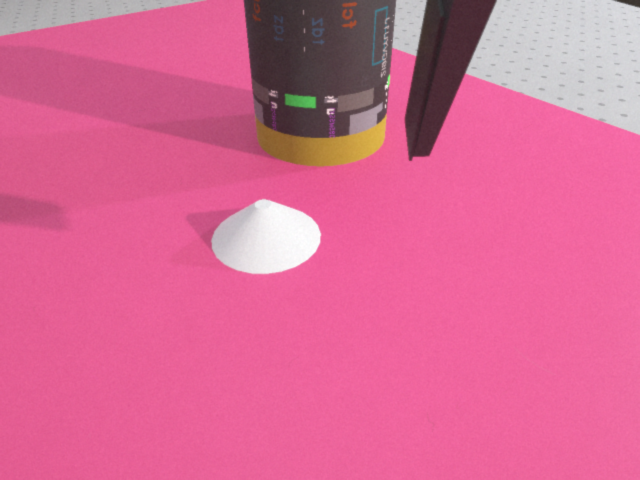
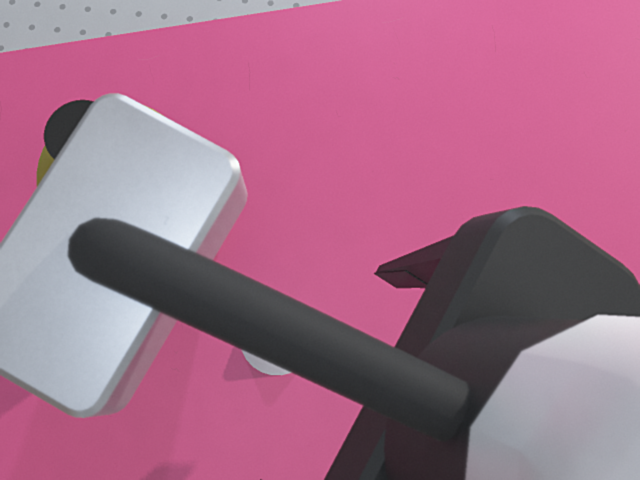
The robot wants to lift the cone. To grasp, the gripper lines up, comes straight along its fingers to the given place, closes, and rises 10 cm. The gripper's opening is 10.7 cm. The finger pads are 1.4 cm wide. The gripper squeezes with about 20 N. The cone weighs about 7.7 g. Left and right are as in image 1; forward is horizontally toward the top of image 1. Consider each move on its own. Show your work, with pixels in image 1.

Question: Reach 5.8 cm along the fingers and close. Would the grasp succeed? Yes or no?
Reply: Open fingertips: (80, 253) and (383, 254)
Their height above the table: 0.8 cm
Way in: clear.
Between the pads: nothing. They close 0.3 cm short of it.
Answer: No

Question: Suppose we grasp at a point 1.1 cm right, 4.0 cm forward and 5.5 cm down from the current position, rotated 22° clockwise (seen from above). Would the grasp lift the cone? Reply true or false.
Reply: Open fingertips: (152, 192) and (402, 254)
Their height above the table: 0.8 cm
Way in: clear.
The fingers overlap it by 0.9 cm from their tips.
They meet a corner or a slope.
That's too steep for friction to hold.
Answer: false
